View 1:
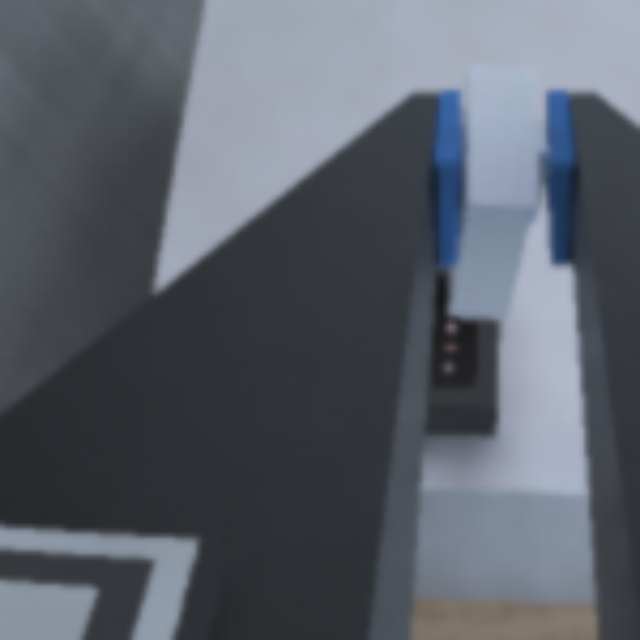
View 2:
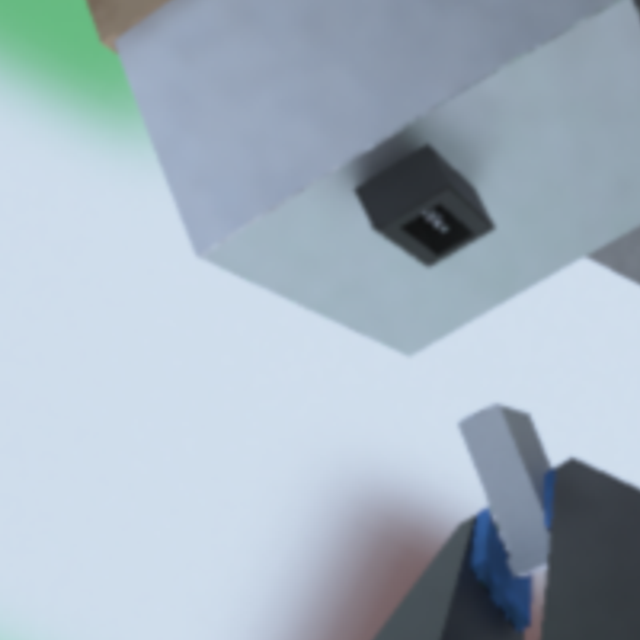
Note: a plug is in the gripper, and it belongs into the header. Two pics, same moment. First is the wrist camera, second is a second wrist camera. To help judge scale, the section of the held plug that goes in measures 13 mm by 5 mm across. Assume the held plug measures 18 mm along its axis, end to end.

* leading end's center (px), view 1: (479, 258)
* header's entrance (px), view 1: (450, 330)
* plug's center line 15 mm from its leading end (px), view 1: (498, 153)
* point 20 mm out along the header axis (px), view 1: (452, 226)
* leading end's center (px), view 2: (493, 415)
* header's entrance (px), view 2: (438, 230)
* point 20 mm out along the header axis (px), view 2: (509, 370)
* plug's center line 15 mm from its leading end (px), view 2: (545, 541)
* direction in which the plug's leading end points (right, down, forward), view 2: [-0.38, -0.91, 0.16]
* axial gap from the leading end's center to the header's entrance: 25.6 mm
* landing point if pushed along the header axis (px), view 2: (400, 225)
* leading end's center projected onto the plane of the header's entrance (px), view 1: (473, 390)

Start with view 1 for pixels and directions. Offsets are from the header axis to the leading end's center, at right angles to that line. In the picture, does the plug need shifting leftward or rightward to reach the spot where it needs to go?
It needs shifting leftward.

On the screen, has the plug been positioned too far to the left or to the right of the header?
It has been positioned too far to the right.

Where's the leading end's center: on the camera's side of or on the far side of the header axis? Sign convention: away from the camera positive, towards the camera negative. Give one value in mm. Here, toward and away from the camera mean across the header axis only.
-7.0

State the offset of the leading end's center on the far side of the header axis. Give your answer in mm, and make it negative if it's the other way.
-7.0

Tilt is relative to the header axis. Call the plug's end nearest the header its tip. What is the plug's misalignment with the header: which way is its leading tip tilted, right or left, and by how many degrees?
Left, 5 degrees

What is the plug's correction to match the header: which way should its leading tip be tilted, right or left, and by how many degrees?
Right, 5 degrees

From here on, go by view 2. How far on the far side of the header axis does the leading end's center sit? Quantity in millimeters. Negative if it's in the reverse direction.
-6.4
